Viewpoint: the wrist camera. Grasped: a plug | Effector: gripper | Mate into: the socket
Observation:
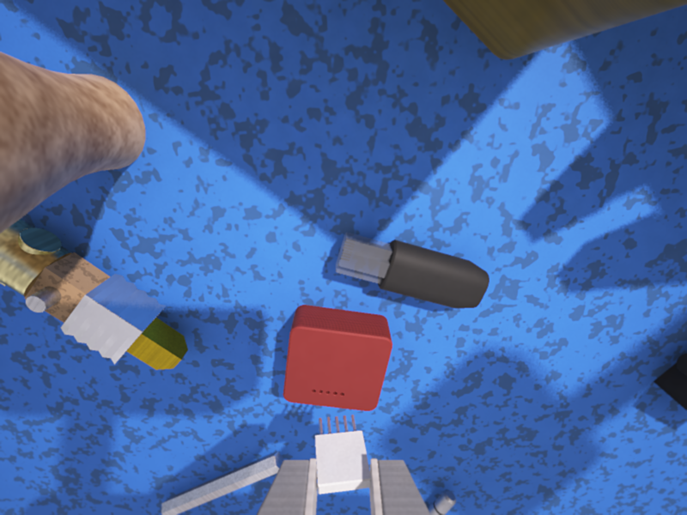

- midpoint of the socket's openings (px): [327, 392]
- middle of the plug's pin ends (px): [336, 417]
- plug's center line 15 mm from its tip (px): [342, 462]
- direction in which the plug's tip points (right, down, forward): [-0.12, -0.41, 0.91]
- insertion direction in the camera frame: [0.00, -0.39, 0.92]
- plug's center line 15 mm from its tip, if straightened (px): [335, 462]
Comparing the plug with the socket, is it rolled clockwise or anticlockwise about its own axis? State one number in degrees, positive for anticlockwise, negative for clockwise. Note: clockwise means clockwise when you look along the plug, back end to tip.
9
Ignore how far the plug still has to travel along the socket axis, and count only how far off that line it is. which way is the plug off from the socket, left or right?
right
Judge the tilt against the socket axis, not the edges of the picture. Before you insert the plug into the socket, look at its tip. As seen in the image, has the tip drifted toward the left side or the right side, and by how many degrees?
The left side, 7 degrees
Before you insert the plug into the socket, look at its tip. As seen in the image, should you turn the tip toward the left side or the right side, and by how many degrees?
The right side, 7 degrees
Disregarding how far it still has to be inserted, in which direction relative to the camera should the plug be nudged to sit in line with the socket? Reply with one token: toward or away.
away
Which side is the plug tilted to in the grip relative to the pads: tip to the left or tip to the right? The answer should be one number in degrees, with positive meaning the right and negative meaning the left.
-7
